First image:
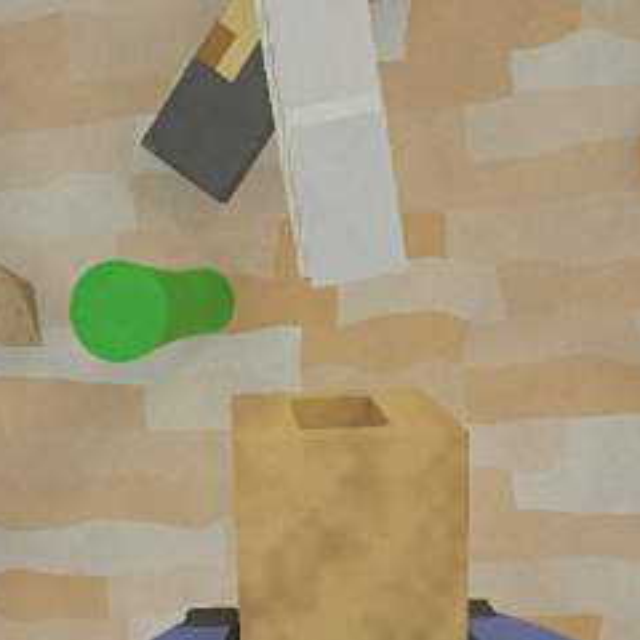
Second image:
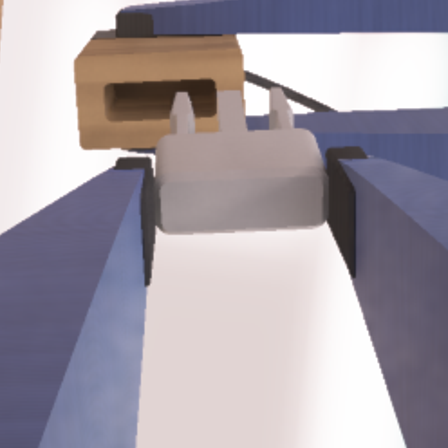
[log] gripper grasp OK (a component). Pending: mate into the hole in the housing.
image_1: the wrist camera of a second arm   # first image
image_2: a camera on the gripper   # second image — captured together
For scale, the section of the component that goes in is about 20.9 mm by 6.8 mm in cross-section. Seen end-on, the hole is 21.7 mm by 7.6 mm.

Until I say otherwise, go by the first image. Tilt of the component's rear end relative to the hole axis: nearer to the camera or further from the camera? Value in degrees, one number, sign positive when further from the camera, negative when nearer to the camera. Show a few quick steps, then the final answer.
If it were straight, the component would be seen about 88° from end-on
It's seen about 87° from end-on
Its rear end leans 88 - 87 = 1° nearer to the camera, so its tip points further from the camera
Answer: -1

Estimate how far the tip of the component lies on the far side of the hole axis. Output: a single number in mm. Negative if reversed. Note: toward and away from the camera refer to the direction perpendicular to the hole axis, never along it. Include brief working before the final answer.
Tip at (349, 274), hole at (336, 411)
Gap along the axis ≈ 12.0 mm
Pushed straight in, it lands at (352, 431)
Its miss has a component of 20.4 px nearer to the camera
Scale that way ≈ 1.6 px/mm
Offset = 20.4 / 1.6 = 12.7 mm
Answer: -12.7

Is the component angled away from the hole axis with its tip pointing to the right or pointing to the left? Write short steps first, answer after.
Tip at (349, 274)
10 mm back along its center line: (328, 139)
If it were straight, that would be at (347, 137)
The difference has a component of 18.8 px to the left
At about 13.35 px/mm, that's 18.8 / 13.35 = 1.4 mm
Its rear end leans asin(1.4 / 10) = 8° that way, so its tip points to the right
Answer: Right
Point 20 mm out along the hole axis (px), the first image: (331, 172)
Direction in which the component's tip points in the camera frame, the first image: [0.18, 0.95, 0.27]
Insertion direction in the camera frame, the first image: [0.04, 0.96, 0.28]
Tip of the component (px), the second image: (229, 107)
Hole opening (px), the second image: (160, 100)
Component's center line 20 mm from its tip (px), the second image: (234, 148)
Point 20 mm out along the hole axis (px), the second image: (157, 122)
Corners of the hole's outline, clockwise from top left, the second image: (102, 83), (215, 78), (217, 117), (105, 122)
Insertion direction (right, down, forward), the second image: [0.01, -0.25, 0.97]
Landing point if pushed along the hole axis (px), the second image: (226, 95)

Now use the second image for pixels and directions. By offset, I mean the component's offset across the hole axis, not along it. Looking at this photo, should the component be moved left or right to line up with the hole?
It should be moved left.

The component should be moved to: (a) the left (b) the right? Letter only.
a
